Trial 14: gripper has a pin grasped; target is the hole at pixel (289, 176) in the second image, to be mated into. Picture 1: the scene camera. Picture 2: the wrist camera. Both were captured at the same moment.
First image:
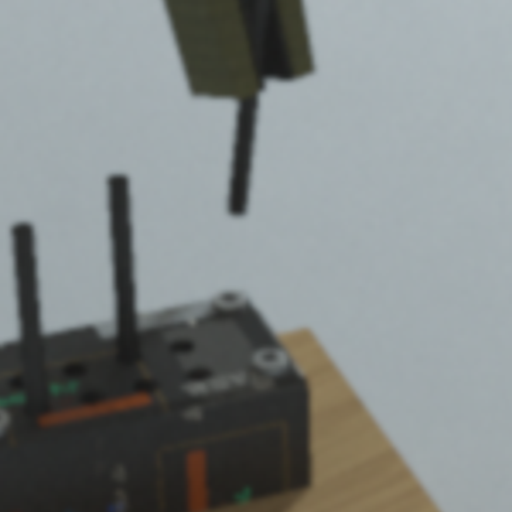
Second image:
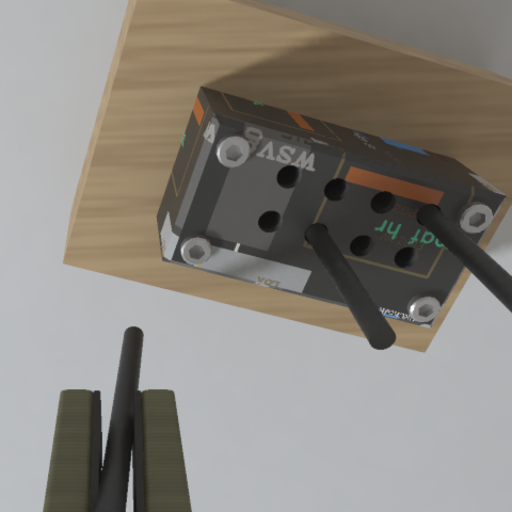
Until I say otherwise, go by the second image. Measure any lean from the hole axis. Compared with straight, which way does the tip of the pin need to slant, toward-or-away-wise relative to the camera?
Toward the camera
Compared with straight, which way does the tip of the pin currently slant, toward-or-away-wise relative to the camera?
Away from the camera
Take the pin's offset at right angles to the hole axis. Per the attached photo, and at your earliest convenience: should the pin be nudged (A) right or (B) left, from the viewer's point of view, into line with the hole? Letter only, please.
A
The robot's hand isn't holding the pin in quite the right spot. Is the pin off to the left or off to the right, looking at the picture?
It's off to the left.
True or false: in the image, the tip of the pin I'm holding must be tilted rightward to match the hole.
False
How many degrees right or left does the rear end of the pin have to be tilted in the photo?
3.5° right.
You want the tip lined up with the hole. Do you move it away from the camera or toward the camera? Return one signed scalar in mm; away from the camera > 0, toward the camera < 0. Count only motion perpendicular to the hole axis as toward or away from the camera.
-21.1
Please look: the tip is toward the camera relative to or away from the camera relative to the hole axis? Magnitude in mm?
21.1 mm away
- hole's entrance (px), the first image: [199, 374]
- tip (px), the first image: [236, 211]
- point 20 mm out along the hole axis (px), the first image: [194, 279]
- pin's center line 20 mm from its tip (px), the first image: [246, 120]
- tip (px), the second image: [133, 335]
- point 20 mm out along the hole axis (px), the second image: [317, 219]
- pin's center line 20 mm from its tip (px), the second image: [126, 391]
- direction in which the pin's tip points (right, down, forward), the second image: [0.09, -0.34, 0.94]
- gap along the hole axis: 9.0 mm
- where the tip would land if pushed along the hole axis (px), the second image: [132, 311]
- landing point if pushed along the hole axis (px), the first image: [238, 252]
